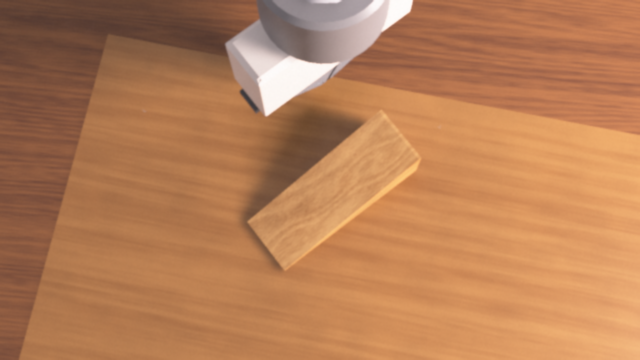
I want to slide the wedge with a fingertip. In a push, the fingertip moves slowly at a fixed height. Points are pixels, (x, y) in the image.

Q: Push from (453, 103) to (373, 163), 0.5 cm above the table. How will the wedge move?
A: It slides along with almost no turn.
